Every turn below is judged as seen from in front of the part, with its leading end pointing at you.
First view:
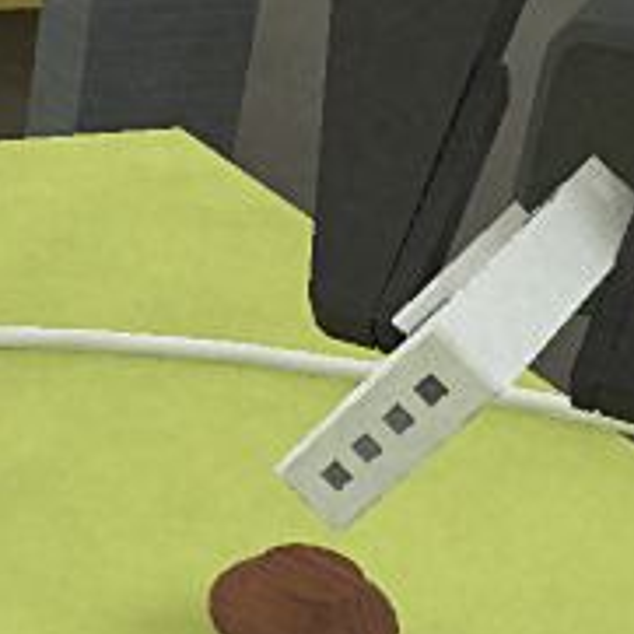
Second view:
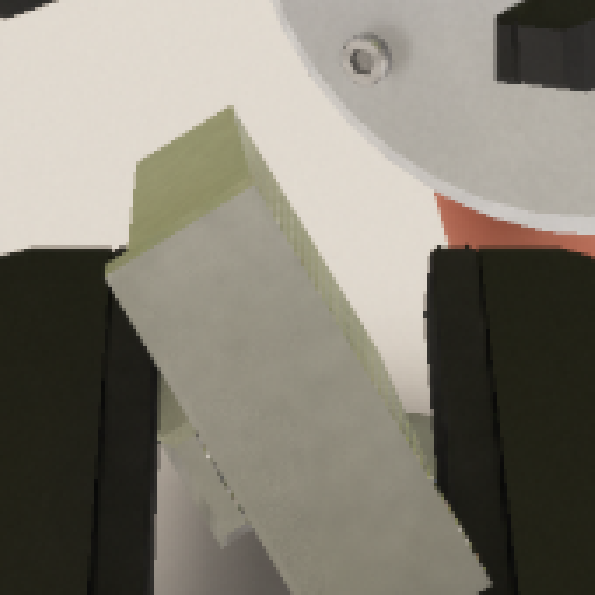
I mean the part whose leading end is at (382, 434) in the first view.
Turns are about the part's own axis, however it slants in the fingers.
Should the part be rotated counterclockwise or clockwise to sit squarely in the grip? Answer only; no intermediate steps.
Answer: Counterclockwise

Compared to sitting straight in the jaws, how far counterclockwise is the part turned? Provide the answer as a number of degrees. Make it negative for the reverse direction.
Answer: -31

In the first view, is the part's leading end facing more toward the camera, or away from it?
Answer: Toward
